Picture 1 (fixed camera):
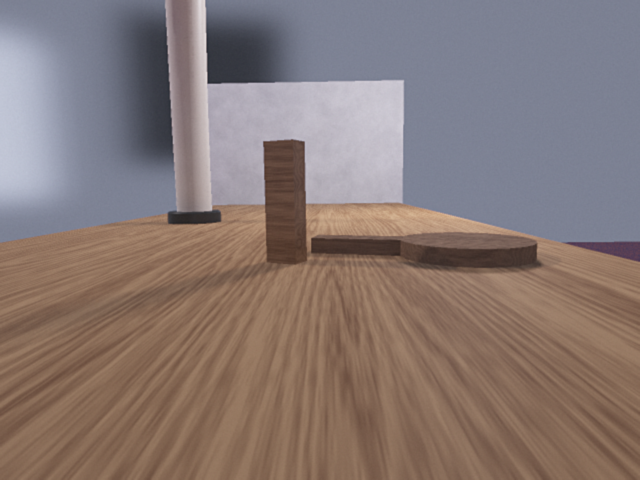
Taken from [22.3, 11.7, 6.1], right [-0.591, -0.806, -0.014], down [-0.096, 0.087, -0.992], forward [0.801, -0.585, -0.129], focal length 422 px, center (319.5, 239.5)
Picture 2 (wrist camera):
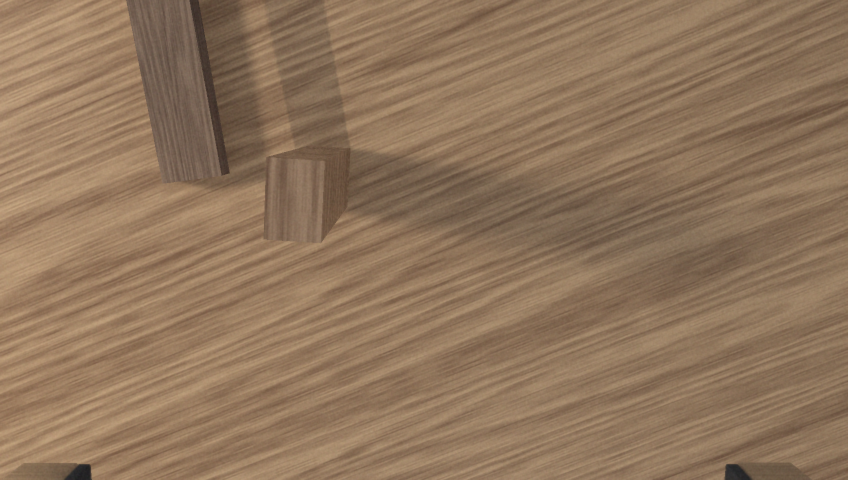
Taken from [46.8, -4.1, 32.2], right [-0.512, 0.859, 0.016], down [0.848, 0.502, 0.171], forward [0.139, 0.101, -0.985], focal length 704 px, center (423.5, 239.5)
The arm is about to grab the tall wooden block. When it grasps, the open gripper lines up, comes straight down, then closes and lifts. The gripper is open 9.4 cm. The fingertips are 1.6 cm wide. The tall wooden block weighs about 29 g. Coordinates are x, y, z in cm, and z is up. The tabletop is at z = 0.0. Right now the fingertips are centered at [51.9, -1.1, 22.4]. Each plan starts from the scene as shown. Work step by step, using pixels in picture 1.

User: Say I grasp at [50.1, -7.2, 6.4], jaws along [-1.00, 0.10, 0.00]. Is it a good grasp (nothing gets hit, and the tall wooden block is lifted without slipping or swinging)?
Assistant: Open fingertips: [278, 182] and [336, 181]
Their height above the table: 6.4 cm
Way in: clear.
The fingers overlap it by 3.2 cm from their tips.
They only catch its edge, so the first finger pushes it aside.
Answer: No.

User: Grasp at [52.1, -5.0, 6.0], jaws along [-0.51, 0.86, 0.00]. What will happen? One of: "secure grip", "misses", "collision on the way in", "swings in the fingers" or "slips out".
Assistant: Open fingertips: [233, 187] and [294, 186]
Their height above the table: 6.0 cm
Way in: clear.
The fingers overlap it by 3.5 cm from their tips.
Width at the pads: 1.8 cm
Once gripped, the pads press on it head-on.
Weight: about 29 g
Center of mass: [285, 202], 1.1 cm horizontally from the middle of where it's gripped
The pads can hold that.
Answer: secure grip
